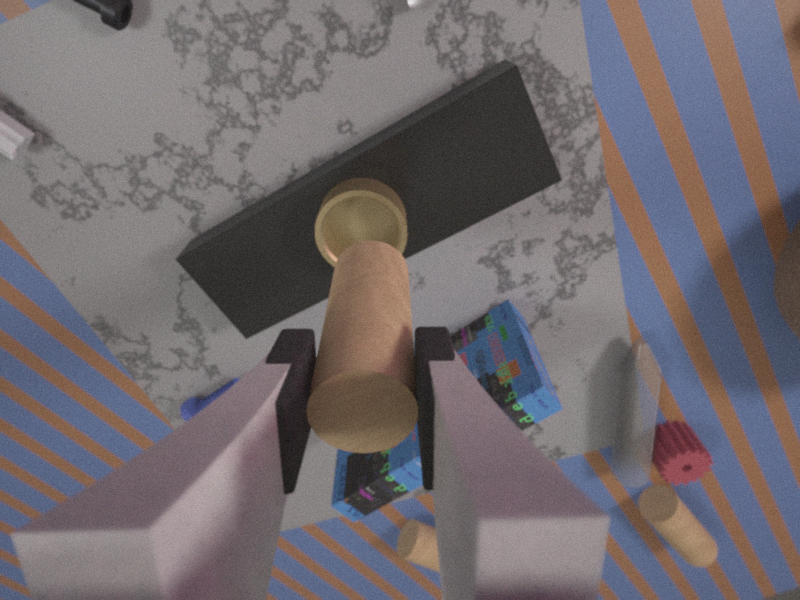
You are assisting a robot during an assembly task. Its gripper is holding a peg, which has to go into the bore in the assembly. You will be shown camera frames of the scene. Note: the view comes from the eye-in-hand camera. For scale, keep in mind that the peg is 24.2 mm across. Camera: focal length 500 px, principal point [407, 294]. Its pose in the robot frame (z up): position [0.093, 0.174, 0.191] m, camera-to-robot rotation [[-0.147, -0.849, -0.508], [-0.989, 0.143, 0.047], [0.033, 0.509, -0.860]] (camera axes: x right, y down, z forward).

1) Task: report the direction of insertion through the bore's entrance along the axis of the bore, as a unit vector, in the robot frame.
[0.00, 0.00, -1.00]

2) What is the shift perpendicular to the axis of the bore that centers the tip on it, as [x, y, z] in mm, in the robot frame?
[1.4, 4.6, 0.0]

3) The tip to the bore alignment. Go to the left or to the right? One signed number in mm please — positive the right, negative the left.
-4.8

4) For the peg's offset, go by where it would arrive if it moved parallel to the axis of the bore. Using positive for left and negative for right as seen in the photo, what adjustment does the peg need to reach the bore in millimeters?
+4.8 mm

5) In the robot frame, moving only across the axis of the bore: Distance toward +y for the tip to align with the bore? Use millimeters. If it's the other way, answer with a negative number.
+4.6

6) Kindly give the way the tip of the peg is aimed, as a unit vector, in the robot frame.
[0.00, 0.00, -1.00]

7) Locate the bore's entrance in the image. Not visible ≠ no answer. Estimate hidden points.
[361, 234]

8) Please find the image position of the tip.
[371, 274]

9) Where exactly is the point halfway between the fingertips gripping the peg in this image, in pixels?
[366, 364]

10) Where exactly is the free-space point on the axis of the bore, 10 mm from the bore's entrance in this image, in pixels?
[359, 246]

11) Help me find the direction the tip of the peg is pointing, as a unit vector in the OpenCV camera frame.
[-0.03, -0.51, 0.86]

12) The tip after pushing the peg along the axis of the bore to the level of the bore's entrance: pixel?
[373, 236]
